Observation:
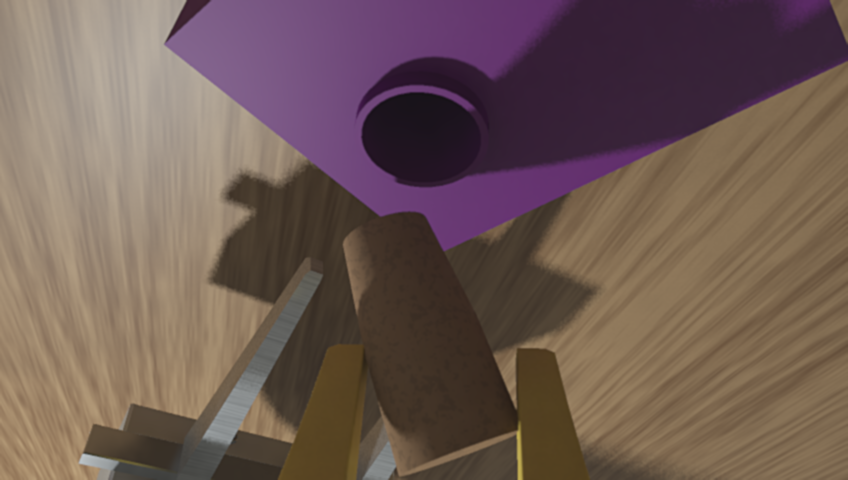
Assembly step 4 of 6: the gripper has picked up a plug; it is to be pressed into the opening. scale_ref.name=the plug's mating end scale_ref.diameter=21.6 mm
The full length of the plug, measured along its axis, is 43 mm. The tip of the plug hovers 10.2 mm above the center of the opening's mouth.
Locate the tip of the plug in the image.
[385, 233]
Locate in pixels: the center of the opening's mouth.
[421, 140]
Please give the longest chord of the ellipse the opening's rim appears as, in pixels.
120 px
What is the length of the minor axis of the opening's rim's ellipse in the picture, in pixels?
90 px
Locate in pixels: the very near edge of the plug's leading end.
[391, 213]
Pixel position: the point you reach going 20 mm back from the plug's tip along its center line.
[418, 328]
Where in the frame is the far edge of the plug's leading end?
[379, 250]
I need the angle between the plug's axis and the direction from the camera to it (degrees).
68°
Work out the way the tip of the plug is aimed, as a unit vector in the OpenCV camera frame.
[-0.33, -0.88, 0.33]
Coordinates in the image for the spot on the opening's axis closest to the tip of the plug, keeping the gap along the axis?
[417, 179]
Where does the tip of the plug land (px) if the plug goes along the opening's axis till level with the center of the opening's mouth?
[390, 194]
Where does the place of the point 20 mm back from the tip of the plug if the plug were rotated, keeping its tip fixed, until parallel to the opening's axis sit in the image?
[374, 320]
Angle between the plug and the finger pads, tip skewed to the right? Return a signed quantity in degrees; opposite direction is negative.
-21
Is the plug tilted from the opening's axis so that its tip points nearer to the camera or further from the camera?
nearer
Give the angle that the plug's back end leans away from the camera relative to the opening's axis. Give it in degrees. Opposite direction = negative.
+16
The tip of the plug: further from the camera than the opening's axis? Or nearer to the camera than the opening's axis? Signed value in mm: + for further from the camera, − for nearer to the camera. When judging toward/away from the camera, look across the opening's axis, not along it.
+15.5
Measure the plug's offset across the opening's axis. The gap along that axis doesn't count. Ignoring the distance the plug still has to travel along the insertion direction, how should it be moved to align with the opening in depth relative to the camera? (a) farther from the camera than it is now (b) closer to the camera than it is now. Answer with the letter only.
b
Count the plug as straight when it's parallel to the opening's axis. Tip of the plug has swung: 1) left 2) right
1
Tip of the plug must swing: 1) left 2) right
2
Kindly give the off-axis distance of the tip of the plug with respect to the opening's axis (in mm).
16.2 mm
